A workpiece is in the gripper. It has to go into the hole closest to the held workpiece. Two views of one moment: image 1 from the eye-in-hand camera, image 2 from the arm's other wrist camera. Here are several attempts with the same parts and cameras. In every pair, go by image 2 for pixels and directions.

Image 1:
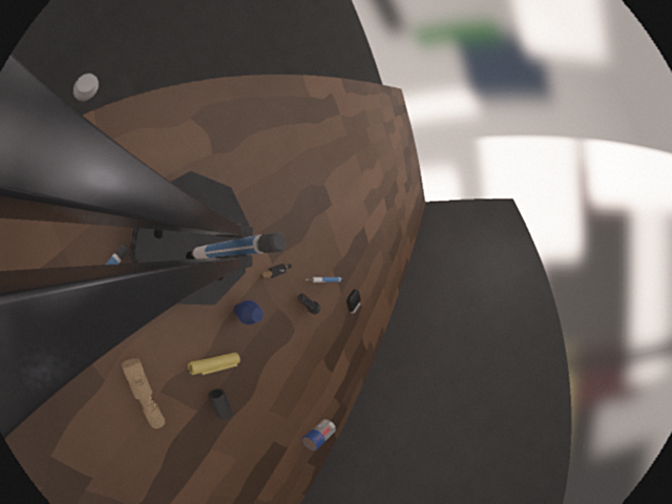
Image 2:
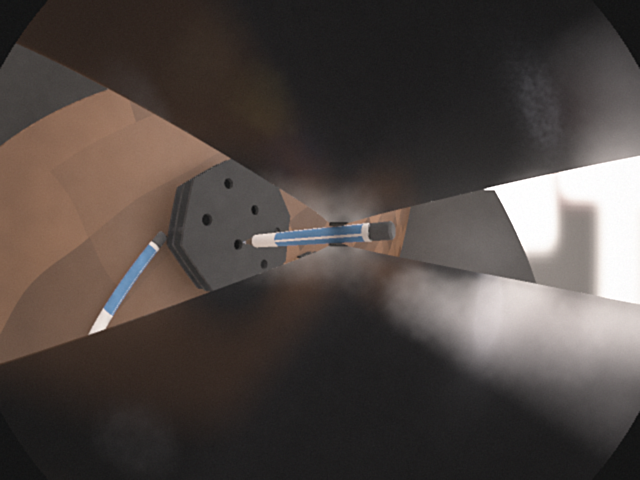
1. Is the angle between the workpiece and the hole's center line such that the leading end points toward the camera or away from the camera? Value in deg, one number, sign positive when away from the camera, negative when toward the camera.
+5
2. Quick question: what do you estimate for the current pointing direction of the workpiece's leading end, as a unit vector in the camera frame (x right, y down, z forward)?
[-0.81, 0.05, 0.59]

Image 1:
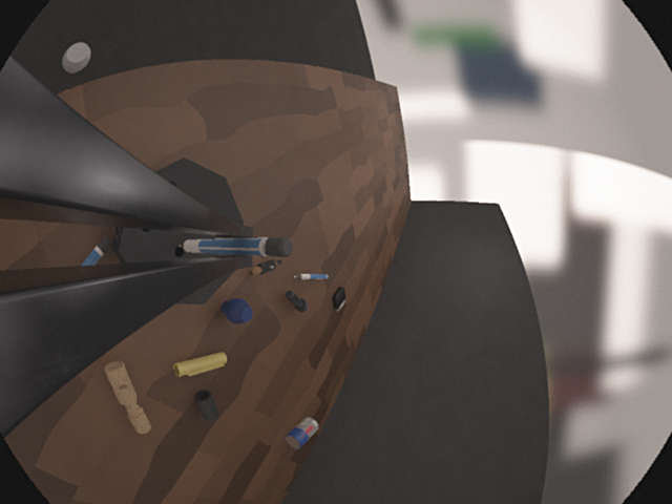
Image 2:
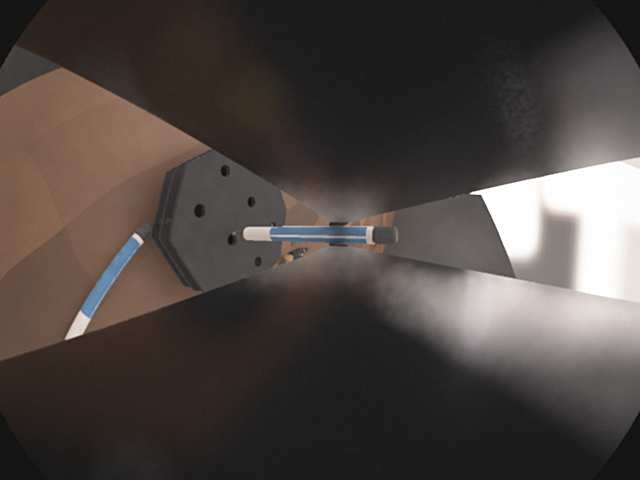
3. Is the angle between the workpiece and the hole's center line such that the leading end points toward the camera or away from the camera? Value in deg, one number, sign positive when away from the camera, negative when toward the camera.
+3
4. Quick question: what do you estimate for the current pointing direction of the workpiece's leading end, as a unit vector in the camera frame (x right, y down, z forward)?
[-0.88, -0.02, 0.47]

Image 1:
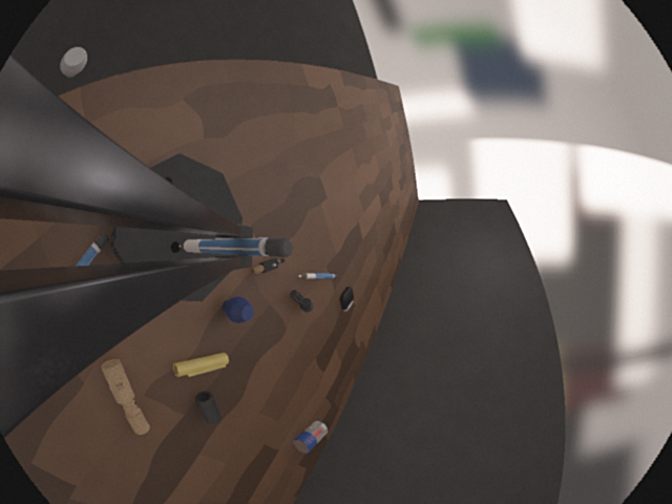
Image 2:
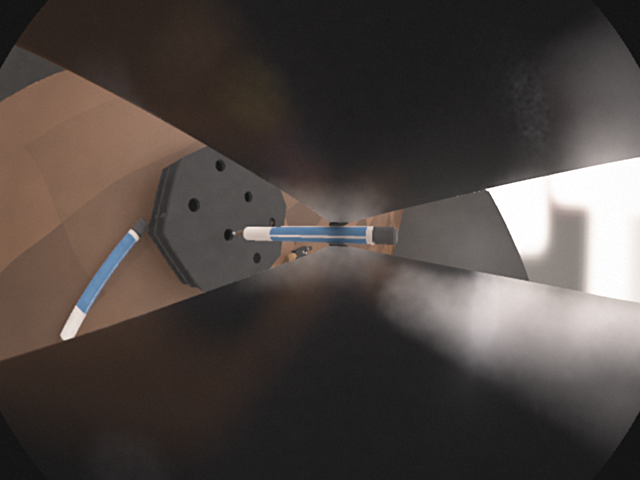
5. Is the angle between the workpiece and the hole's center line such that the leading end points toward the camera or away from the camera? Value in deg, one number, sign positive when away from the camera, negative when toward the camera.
0
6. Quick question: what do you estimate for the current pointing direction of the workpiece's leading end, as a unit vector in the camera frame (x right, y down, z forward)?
[-0.88, -0.02, 0.48]
